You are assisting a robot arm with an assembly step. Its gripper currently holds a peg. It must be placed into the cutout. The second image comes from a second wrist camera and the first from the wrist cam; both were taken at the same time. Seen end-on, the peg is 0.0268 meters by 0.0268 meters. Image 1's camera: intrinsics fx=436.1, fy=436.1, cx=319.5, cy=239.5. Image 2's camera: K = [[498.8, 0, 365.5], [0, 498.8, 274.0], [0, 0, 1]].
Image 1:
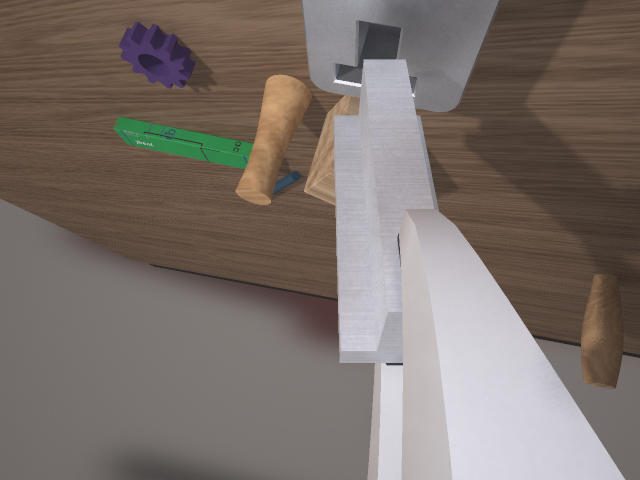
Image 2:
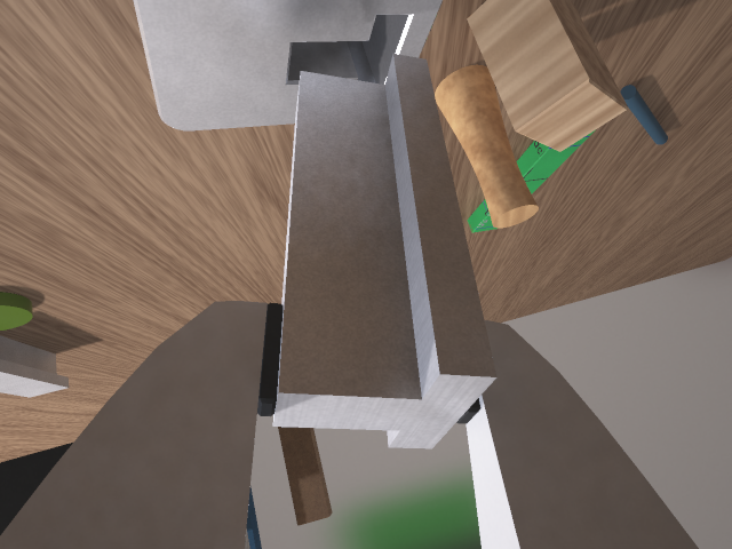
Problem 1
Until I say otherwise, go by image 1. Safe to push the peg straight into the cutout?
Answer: Not yet. Tilt the peg's back end 13.3° left and 17.7° away from the camera, pivoting on its tip. Move the peg 0.40 cm left and 0.26 cm away from the camera. Then guide it straight in.
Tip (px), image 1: (379,99)
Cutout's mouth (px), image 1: (376,59)
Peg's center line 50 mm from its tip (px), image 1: (395,235)
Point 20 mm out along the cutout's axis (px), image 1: (362,112)
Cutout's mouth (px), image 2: (344,62)
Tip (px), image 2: (355,103)
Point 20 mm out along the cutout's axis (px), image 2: (364,127)
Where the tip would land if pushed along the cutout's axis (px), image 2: (338,49)
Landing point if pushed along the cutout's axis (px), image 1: (390,57)
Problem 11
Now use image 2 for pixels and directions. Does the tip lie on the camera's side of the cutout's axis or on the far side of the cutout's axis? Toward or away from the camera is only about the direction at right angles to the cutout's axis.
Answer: Camera's side
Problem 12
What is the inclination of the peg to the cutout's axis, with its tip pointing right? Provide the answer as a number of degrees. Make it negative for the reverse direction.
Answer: 8.3
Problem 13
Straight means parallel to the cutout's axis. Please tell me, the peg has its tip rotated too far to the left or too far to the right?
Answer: Too far to the right.
